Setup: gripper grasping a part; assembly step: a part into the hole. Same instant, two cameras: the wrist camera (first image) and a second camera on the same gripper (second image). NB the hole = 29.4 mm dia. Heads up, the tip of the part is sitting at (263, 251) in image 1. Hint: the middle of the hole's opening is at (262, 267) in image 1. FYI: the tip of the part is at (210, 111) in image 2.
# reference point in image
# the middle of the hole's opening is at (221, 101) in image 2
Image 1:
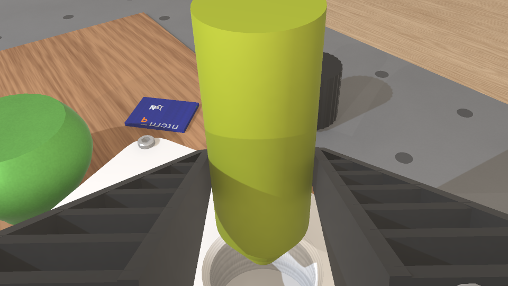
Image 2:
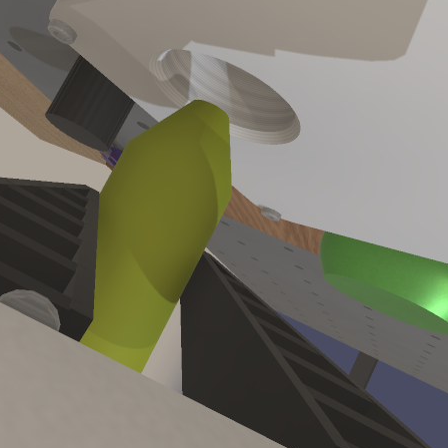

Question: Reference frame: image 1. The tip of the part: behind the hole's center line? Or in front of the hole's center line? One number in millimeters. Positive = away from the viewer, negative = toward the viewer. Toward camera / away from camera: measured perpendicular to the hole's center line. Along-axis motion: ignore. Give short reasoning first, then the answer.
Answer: Image 1: tip at (263, 251), hole at (262, 267)
Image 2: tip at (210, 111), hole at (221, 101)
Let g be the gap along the axis, d the offset away from image 1's camera, and s the offset to the right in image 1
s ≈ 0.3 mm
In image 1 it looks 4.3 mm out along the axis: 0.57 g + 0.82 d = 4.3
In image 2 it looks 2.8 mm out along the axis: 0.93 g + 0.37 d - 0.07 s = 2.8
Solving: g = 1.3 mm, d = 4.3 mm
Answer: 4.3

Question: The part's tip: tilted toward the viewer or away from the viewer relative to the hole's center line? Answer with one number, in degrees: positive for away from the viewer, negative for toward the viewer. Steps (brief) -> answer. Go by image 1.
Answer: If it were straight, the part would be seen about 37° from end-on
It's seen about 37° from end-on
Its tail end leans 37 - 37 = 0°
Answer: 0
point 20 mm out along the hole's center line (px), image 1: (261, 219)
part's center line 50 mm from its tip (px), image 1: (260, 104)
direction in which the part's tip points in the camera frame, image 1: [0.02, 0.77, 0.64]
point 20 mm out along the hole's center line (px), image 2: (176, 186)
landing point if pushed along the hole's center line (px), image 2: (213, 105)
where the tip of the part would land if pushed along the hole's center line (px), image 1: (263, 254)
